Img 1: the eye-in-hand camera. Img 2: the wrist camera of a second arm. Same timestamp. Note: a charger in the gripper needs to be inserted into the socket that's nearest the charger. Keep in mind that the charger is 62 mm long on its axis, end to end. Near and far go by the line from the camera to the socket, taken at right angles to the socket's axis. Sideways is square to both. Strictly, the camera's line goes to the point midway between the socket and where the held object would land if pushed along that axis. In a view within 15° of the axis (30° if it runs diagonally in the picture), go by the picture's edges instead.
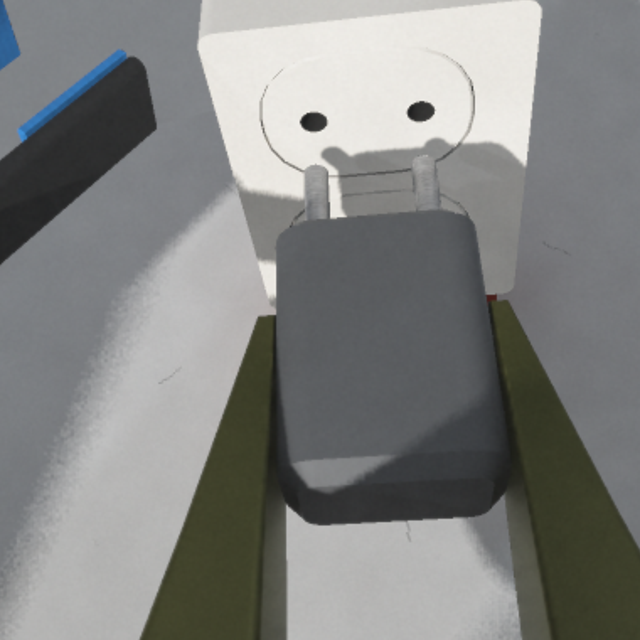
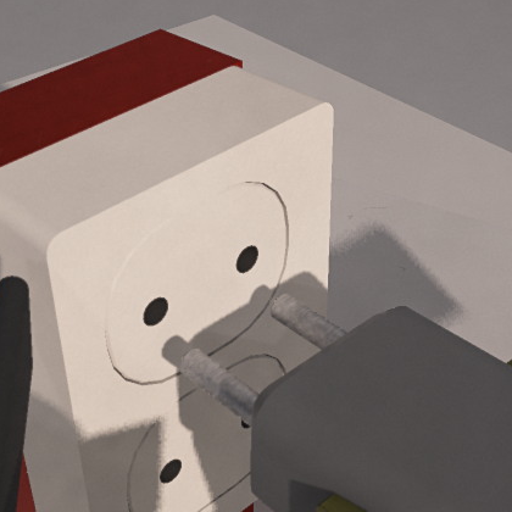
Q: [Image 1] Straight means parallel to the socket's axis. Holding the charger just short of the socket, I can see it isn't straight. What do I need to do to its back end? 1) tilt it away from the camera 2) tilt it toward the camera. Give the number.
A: 2
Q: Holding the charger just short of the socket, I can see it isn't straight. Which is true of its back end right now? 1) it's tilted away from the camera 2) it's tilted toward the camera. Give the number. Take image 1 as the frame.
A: 1
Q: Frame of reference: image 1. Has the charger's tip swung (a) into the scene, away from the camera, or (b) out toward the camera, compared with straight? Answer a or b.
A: b
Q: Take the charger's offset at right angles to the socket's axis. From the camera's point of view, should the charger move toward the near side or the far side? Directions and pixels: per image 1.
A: Toward the near side.
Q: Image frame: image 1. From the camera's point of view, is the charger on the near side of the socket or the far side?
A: The far side.
